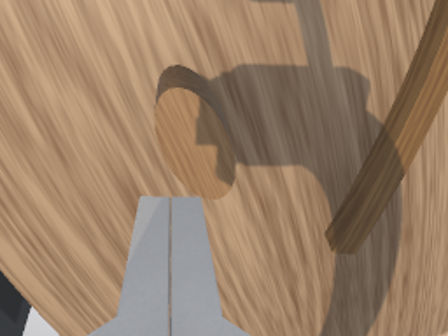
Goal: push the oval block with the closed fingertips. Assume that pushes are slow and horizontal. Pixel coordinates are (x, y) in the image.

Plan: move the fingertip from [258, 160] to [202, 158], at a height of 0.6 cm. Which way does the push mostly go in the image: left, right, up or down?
left

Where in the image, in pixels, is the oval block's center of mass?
[195, 132]

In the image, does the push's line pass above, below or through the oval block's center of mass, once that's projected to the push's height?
Below it

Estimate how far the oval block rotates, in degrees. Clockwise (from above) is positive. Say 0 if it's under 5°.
27
